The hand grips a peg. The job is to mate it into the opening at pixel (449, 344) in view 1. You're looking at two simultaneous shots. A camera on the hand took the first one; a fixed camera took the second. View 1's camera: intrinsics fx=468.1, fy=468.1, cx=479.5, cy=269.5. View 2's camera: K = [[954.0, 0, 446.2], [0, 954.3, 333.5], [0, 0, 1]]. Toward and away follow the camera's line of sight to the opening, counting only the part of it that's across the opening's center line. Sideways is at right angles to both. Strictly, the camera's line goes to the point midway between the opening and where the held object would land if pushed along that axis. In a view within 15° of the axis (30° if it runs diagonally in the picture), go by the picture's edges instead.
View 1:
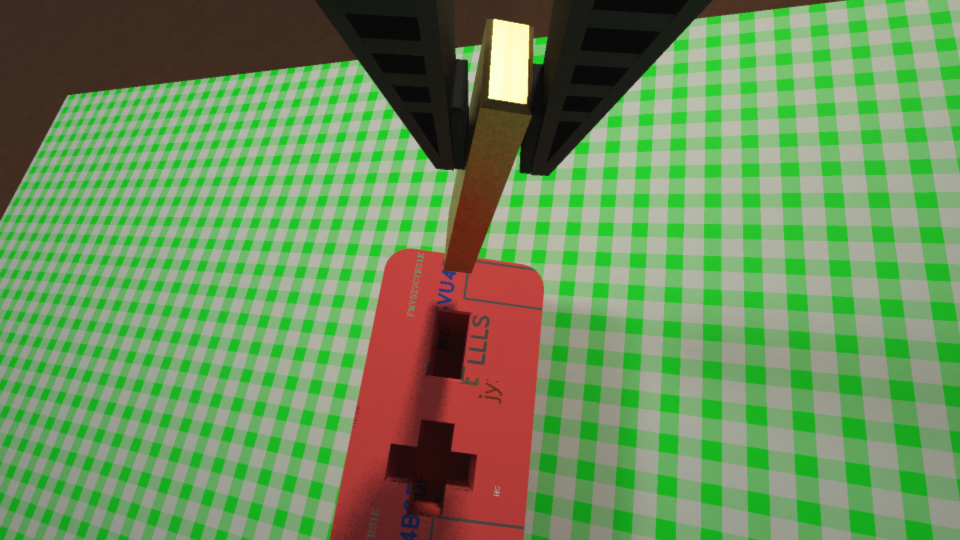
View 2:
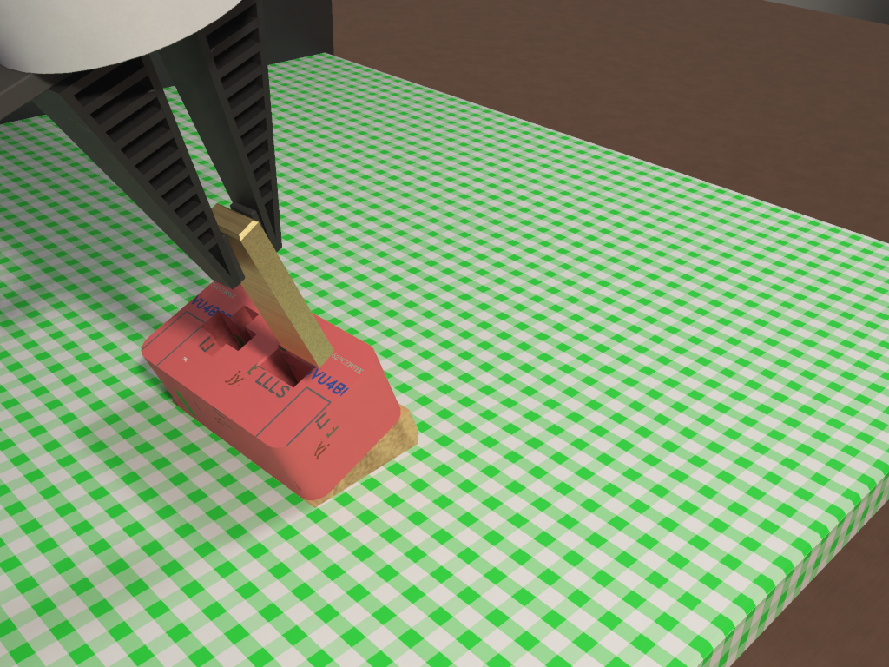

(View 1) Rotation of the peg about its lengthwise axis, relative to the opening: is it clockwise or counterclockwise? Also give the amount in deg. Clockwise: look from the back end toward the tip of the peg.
Counterclockwise, 3 degrees
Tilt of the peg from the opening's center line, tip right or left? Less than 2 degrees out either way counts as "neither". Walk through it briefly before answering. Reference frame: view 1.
Tip at [459, 244]
50 mm back along its center line: [484, 153]
If it were straight, that would be at [465, 161]
The difference has a component of 18.4 px right
At about 4.37 px/mm, that's 18.4 / 4.37 = 4.2 mm
Its back end leans asin(4.2 / 50) = 5° that way, so its tip points left
So: Left
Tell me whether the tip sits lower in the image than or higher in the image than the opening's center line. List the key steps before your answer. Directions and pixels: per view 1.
Tip at [459, 244], opening at [449, 344]
Gap along the axis ≈ 26.0 mm
Pushed straight in, it lands at [457, 269]
Its miss has a component of 74.7 px up in the image
Scale that way ≈ 2.62 px/mm
Offset = 74.7 / 2.62 = 28.5 mm
So: Higher
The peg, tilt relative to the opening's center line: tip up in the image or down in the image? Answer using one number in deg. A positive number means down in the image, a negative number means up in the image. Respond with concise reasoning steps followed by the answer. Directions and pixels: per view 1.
Tip at [459, 244]
50 mm back along its center line: [484, 153]
If it were straight, that would be at [465, 161]
The difference has a component of 9.8 px up in the image
At about 3.8 px/mm, that's 9.8 / 3.8 = 2.6 mm
Its back end leans asin(2.6 / 50) = 3° that way, so its tip points down in the image
So: +3
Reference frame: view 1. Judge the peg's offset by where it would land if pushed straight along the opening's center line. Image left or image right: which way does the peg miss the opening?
Image right
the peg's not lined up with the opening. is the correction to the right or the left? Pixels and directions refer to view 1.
to the left
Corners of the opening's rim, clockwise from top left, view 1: [438, 310], [470, 314], [461, 379], [427, 375]
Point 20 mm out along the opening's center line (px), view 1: [450, 333]
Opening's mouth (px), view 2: [285, 366]
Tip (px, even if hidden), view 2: [309, 351]
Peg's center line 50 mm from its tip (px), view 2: [259, 271]
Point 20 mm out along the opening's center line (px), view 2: [268, 335]
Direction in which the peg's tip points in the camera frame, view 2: [0.24, 0.58, 0.78]
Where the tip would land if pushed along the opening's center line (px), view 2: [330, 391]
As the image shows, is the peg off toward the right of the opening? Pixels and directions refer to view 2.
Yes
